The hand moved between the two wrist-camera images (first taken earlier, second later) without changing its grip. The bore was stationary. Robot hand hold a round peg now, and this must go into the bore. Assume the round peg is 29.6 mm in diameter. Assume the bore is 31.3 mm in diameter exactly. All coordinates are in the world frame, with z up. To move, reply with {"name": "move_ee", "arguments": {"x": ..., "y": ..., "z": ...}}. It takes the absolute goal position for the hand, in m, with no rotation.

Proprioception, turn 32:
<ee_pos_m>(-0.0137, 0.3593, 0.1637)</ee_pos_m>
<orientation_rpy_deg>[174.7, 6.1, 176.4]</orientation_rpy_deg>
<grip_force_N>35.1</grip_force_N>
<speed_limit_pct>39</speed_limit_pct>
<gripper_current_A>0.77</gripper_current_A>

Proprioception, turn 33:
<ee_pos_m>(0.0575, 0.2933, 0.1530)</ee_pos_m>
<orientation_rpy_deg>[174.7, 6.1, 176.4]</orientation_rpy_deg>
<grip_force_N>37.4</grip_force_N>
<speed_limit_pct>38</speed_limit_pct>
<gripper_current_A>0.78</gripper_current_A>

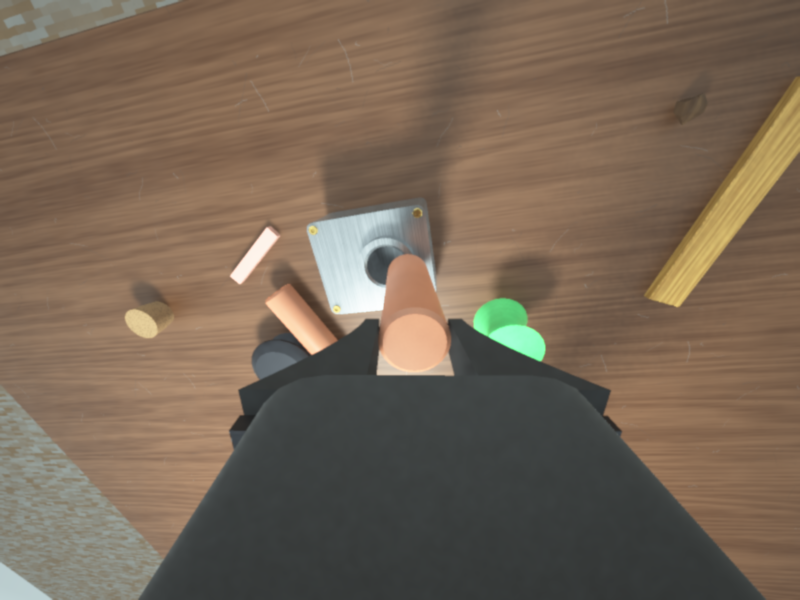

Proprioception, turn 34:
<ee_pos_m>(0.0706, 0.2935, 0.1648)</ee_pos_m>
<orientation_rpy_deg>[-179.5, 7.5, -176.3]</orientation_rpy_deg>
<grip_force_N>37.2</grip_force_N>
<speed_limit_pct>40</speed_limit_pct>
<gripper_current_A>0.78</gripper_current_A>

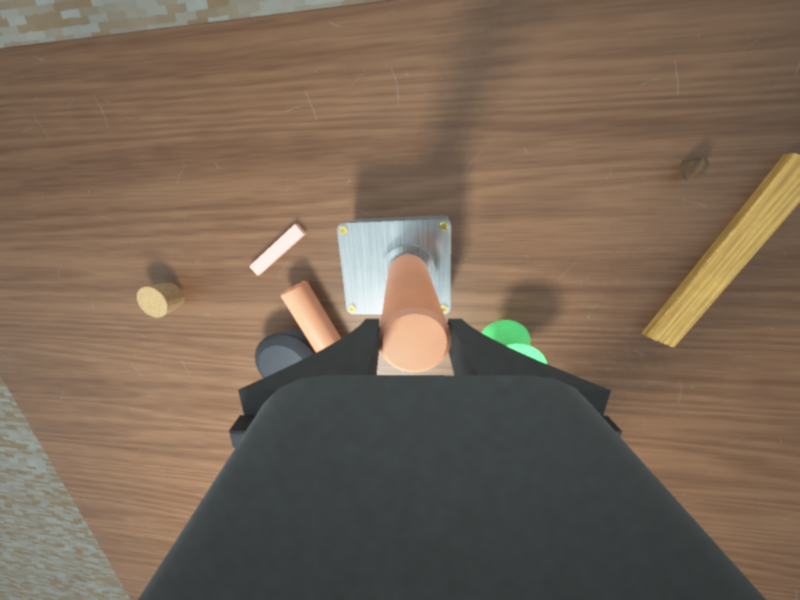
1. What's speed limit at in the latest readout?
40%

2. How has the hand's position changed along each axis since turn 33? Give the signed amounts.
(0.0131, 0.0002, 0.0118)
